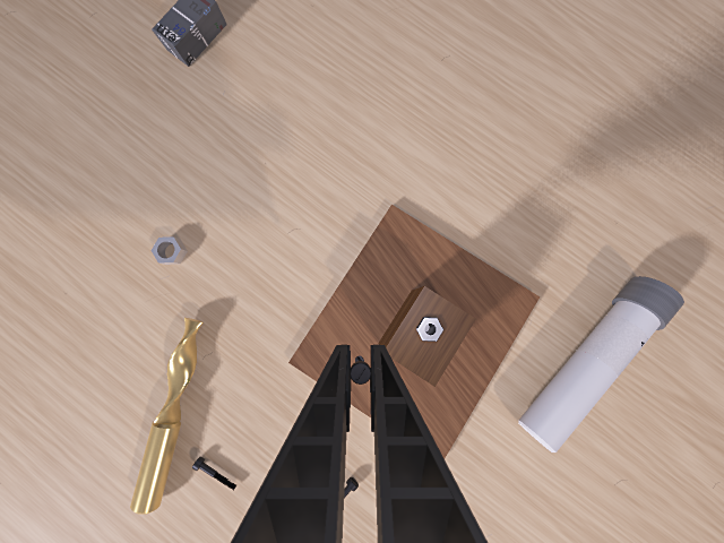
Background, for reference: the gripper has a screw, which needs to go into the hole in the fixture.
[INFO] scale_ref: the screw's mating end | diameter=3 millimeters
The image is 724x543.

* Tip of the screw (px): (359, 360)
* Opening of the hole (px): (430, 329)
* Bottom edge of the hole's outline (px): (430, 335)
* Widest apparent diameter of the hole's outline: 12 px
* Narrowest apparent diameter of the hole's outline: 11 px
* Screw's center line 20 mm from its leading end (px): (360, 371)
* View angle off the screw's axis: 9 degrees
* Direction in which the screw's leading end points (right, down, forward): [-0.02, 0.10, 0.99]
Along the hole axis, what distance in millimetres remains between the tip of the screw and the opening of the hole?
Can't tell exactly when looking along the axis: roughly 7 to 21 mm. A look from the side would help.
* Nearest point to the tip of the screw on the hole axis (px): (441, 333)
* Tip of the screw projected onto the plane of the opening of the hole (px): (359, 352)
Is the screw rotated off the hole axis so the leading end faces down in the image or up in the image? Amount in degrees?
0 degrees
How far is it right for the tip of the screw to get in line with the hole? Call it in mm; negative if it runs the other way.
27.1
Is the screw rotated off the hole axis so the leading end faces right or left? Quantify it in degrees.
Left, 1 degree
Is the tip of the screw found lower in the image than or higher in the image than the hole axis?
Lower
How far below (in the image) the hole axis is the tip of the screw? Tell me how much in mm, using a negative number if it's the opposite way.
8.8
